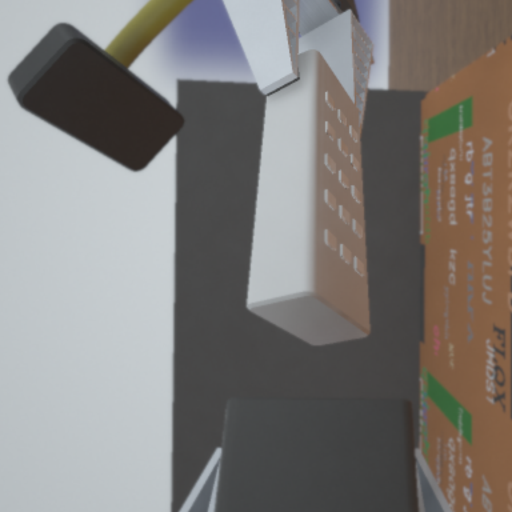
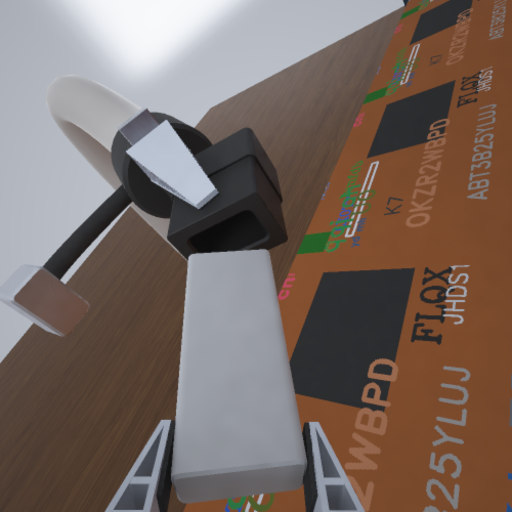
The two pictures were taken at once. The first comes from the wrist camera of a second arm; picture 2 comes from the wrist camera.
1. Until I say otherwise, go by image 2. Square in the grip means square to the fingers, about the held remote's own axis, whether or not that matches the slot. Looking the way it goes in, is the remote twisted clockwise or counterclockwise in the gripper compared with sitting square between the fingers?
It's twisted counterclockwise in the gripper.

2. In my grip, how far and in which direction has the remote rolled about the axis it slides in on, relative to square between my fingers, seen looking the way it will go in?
3° counterclockwise

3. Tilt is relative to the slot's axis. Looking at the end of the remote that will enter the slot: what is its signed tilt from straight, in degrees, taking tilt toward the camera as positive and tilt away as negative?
-2°

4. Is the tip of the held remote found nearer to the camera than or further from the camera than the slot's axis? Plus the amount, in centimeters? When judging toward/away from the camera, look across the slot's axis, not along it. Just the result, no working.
0.30 cm nearer

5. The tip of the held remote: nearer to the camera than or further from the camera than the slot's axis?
Nearer

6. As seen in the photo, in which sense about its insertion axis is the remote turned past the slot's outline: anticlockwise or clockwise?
clockwise

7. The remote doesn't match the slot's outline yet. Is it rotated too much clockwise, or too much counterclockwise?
It's rotated too much clockwise.

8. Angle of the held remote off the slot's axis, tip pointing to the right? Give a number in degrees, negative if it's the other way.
-1

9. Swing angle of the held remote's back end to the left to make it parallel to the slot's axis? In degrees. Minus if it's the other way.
1
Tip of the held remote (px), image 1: (312, 323)
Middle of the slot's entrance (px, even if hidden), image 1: (319, 418)
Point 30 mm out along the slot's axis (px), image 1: (323, 289)
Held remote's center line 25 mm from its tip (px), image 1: (314, 235)
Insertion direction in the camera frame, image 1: [0.00, 0.85, -0.53]
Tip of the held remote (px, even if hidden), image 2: (230, 266)
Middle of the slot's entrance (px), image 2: (228, 239)
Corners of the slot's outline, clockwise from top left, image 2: (186, 241), (249, 209), (269, 237), (209, 265)
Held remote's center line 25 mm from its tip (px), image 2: (232, 312)
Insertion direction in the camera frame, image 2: [-0.09, -0.64, 0.76]
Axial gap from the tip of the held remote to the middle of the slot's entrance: 2.18 cm
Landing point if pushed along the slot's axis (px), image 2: (229, 234)
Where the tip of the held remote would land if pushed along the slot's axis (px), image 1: (309, 419)

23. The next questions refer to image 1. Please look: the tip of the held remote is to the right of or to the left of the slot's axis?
Left
